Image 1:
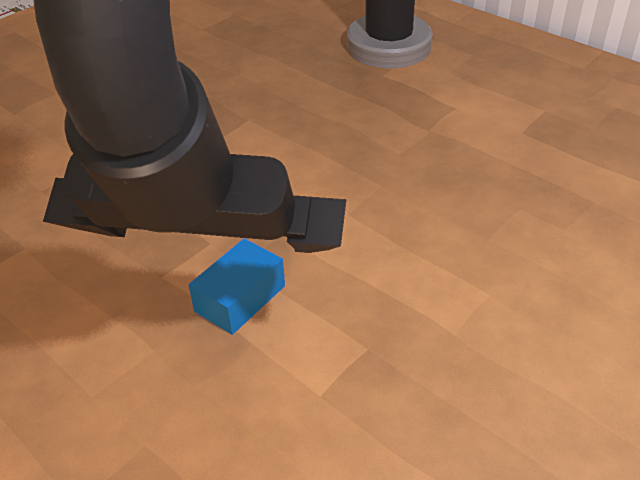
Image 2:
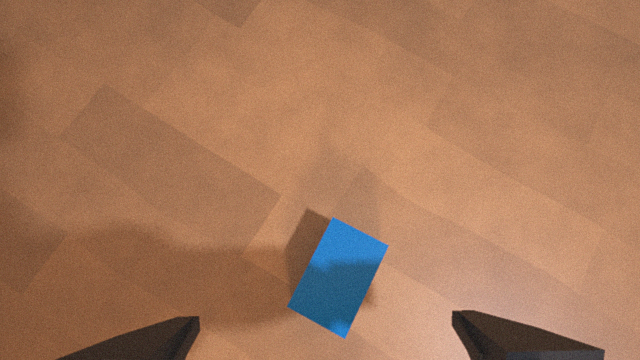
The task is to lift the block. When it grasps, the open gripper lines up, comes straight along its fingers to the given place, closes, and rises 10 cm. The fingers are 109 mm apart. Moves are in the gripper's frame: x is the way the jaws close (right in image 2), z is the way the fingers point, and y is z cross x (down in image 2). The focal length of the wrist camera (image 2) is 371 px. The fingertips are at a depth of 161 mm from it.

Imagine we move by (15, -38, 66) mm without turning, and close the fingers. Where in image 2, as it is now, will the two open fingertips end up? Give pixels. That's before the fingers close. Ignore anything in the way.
(255, 199) and (440, 195)

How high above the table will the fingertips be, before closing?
29 mm

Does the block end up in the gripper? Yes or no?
No

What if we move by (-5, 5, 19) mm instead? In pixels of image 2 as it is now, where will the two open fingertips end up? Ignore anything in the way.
(203, 309) and (426, 304)

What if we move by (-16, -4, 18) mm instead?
(176, 295) and (404, 289)

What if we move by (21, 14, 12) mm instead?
(255, 334) and (486, 330)
